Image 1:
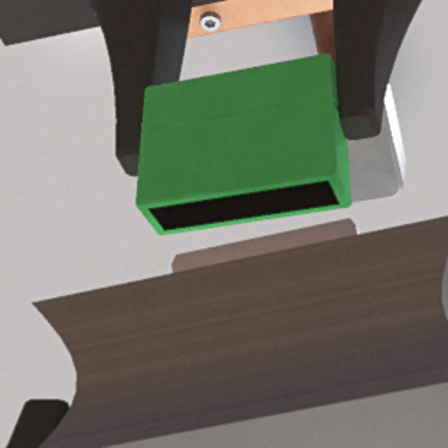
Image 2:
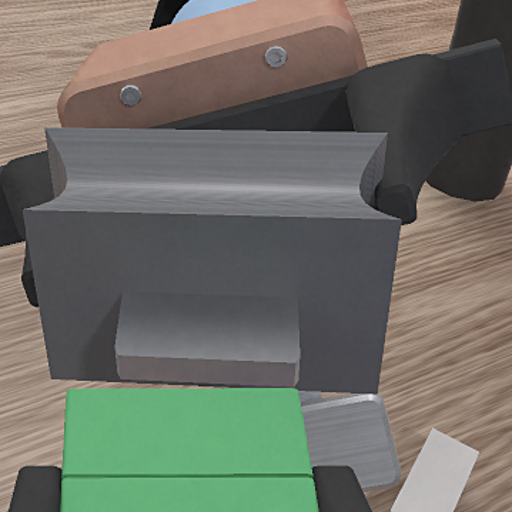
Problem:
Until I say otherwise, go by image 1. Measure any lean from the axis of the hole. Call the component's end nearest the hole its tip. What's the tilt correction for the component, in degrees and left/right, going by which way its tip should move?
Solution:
6° right
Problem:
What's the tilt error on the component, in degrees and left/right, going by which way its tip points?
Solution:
6° left
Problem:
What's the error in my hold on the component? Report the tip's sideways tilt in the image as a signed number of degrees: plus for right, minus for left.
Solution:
-6°
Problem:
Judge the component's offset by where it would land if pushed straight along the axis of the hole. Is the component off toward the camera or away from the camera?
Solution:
toward the camera
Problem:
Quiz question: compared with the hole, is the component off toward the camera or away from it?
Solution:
Toward it
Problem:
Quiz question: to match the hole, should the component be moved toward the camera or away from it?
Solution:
Away from it
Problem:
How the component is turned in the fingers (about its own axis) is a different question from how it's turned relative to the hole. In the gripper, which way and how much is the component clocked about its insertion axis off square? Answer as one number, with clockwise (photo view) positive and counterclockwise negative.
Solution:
-15°
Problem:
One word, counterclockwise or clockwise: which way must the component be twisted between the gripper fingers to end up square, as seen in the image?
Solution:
clockwise
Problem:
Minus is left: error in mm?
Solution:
3.6 mm
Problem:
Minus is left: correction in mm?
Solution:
-3.6 mm
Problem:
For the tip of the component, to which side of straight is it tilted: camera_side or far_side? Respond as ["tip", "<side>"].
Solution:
["tip", "far_side"]
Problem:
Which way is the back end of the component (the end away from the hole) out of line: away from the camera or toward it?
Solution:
Toward it
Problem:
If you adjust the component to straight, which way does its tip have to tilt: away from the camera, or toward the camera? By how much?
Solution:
Toward the camera, 2 degrees
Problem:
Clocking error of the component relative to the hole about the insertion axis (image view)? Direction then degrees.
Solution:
CW 4 deg
